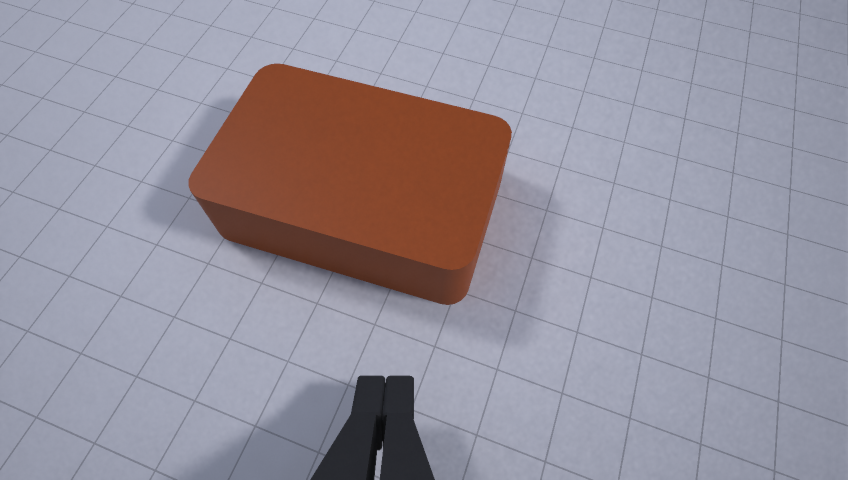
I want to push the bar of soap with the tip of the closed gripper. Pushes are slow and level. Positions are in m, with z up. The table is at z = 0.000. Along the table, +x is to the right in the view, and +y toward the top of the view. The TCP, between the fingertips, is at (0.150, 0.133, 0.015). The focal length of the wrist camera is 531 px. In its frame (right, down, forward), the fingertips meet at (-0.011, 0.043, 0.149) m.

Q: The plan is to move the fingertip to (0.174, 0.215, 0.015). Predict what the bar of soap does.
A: It slides, and turns counterclockwise by about 45° (seen from above).
